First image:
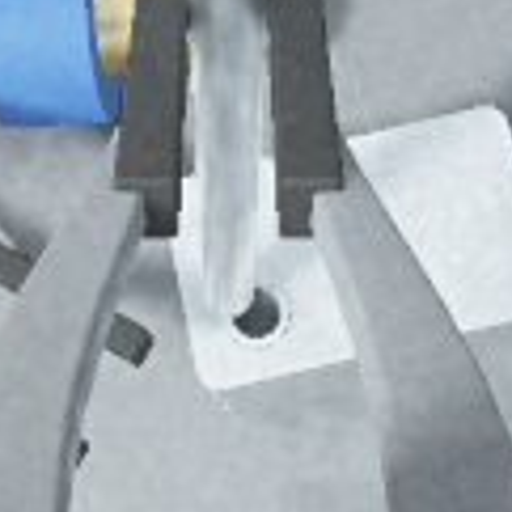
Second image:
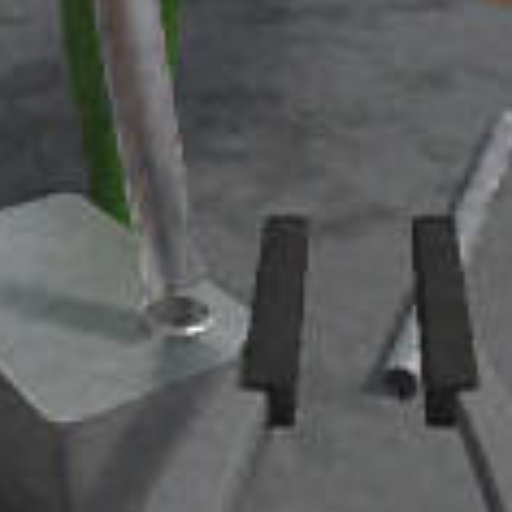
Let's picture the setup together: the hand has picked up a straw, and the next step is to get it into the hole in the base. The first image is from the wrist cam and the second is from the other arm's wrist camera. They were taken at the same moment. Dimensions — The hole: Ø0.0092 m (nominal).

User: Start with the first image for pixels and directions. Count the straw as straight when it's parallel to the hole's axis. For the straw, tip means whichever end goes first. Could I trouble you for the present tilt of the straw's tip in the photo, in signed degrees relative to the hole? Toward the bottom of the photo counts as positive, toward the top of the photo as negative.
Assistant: +6.7°
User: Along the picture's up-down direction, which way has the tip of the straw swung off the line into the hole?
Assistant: Downward
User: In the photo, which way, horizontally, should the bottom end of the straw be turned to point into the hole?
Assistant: Right
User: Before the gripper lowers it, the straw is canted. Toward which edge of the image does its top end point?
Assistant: Right
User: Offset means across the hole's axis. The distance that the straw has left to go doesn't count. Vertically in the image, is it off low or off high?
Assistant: High
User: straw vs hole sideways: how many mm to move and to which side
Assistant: 4.4 mm, right
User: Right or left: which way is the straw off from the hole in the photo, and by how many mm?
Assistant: Left, 4.4 mm
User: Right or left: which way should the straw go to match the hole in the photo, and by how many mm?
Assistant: Right, 4.4 mm
